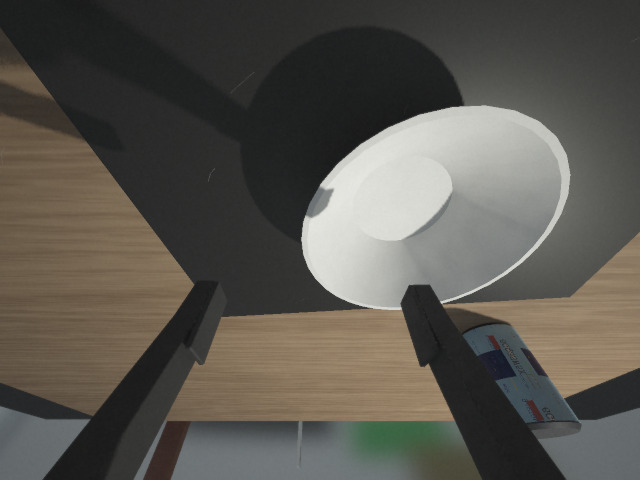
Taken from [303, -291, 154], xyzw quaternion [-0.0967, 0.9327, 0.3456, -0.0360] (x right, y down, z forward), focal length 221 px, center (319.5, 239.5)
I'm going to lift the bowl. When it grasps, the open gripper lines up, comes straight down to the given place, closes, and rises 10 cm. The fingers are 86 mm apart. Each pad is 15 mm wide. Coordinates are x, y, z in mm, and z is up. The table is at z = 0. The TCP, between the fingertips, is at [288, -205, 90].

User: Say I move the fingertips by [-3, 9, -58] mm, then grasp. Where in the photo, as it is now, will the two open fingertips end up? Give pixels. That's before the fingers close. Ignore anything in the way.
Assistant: [256, 230] and [378, 233]

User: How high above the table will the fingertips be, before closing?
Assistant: 32 mm

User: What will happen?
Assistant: It swings in the fingers, since they grip too far from its center of mass.
